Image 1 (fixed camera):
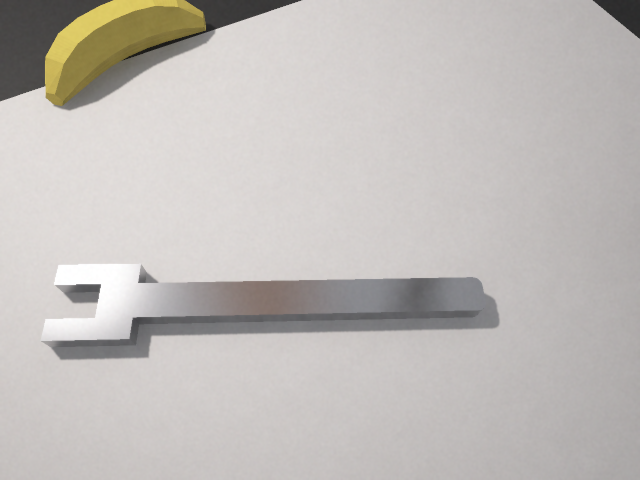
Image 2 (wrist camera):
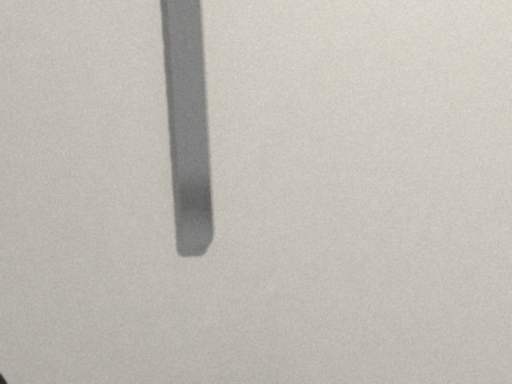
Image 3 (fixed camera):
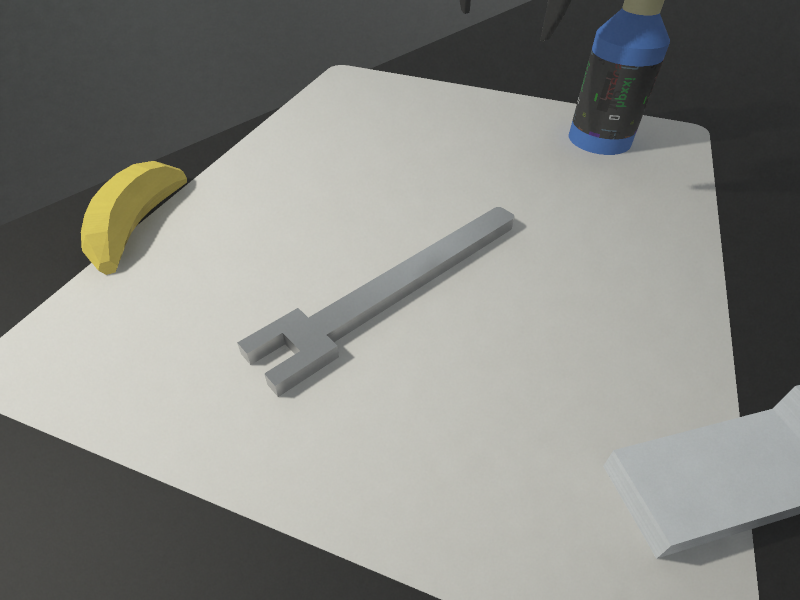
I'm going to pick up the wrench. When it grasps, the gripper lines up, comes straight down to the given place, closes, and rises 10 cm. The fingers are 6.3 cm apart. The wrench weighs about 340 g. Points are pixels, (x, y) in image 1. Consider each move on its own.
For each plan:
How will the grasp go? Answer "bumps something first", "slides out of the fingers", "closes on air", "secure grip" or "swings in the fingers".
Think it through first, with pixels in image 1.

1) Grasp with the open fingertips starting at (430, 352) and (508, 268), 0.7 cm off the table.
Way in: clear.
The fingers overlap it by 0.3 cm from their tips.
They meet a corner or a slope.
That's too steep for friction to hold.
Answer: slides out of the fingers

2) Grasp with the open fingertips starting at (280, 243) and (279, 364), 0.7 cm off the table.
Way in: clear.
The fingers overlap it by 0.4 cm from their tips.
Width at the pads: 1.7 cm
Once gripped, the pads press on it head-on.
Weight: about 340 g
Center of mass: (251, 301), 1.4 cm horizontally from the middle of where it's gripped
The pads can hold that.
Answer: secure grip

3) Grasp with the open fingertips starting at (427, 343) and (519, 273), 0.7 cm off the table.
Way in: clear.
The fingers overlap it by 0.4 cm from their tips.
They meet a corner or a slope.
That's too steep for friction to hold.
Answer: slides out of the fingers
